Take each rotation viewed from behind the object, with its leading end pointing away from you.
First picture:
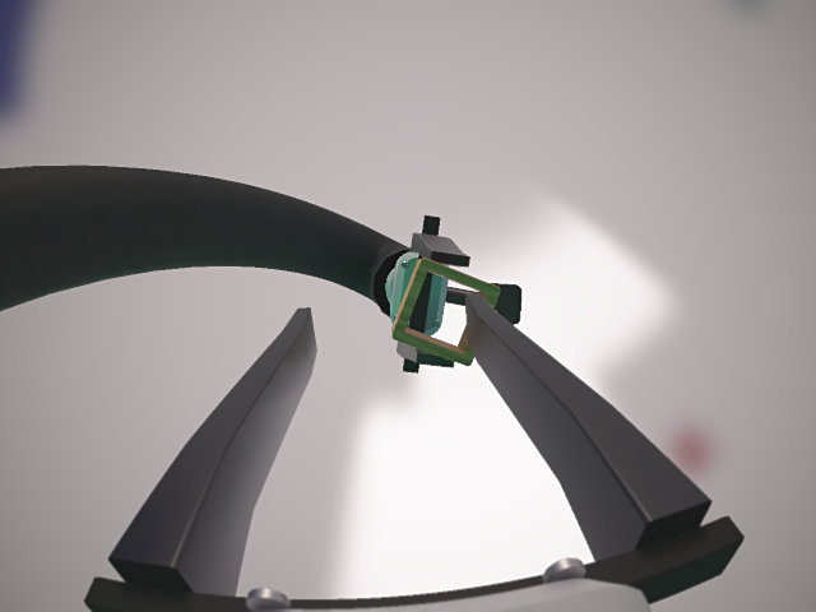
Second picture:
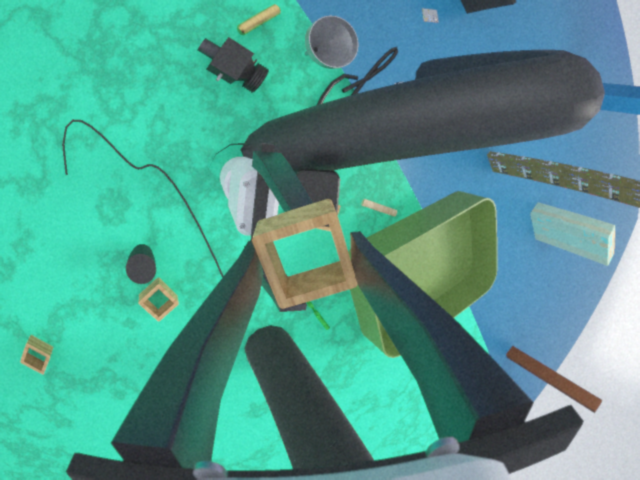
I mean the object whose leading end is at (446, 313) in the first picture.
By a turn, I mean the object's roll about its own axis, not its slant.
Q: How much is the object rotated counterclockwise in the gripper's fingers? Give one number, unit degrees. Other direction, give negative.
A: 13

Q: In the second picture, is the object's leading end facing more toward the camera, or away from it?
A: Away

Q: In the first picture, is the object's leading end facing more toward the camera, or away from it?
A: Toward

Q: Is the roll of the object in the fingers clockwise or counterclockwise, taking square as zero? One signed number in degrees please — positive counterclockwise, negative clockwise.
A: 13
